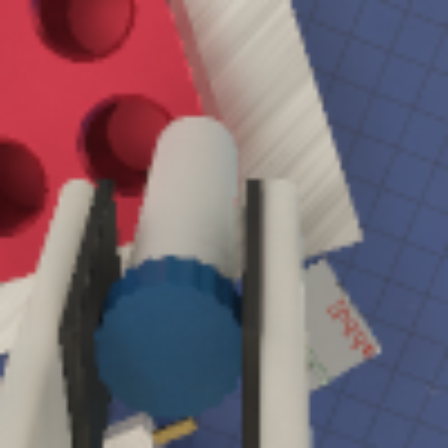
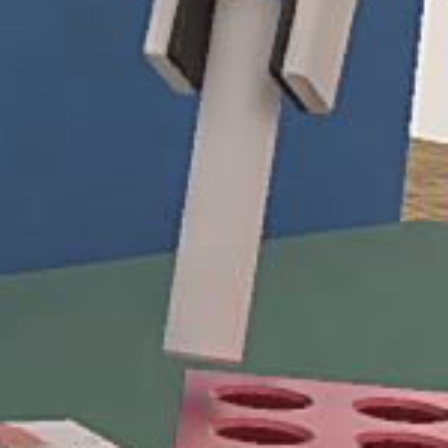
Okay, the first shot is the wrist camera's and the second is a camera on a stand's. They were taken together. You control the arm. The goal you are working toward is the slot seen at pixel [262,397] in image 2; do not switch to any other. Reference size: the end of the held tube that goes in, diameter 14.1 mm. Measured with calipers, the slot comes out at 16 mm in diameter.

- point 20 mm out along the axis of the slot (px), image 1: (114, 155)
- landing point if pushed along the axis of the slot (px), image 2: (198, 385)
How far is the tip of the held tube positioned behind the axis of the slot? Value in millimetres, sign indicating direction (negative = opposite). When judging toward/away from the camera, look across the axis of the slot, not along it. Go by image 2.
4.6
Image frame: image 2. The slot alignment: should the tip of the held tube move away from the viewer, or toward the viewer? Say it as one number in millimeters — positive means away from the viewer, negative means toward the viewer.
-4.6
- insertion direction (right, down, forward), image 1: [-0.01, -0.15, 0.99]
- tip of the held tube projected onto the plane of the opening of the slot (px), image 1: (198, 150)
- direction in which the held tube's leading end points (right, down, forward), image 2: [-0.15, 0.98, 0.09]
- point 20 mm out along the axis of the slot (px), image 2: (273, 286)
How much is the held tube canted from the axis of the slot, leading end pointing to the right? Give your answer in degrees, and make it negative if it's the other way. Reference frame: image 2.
-3.4
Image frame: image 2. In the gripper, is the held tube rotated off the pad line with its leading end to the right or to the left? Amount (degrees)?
right, 1.1°
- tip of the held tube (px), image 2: (201, 360)
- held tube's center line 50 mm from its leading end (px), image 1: (181, 272)
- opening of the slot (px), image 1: (128, 145)
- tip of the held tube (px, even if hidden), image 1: (196, 152)
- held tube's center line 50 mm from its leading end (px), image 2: (244, 81)
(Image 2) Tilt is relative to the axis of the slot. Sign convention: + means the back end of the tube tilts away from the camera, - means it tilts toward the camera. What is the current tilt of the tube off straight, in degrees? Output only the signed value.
+12.8
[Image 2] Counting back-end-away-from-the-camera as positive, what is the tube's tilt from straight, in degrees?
12.8 degrees
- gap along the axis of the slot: 4.5 mm
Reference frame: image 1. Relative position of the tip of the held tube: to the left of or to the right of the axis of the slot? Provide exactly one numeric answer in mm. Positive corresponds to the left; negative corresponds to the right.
-12.4
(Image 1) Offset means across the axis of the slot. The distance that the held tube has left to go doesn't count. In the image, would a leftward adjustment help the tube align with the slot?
Yes
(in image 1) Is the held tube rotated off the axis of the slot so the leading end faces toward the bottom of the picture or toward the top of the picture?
up
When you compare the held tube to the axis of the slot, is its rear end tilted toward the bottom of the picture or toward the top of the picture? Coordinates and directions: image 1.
down
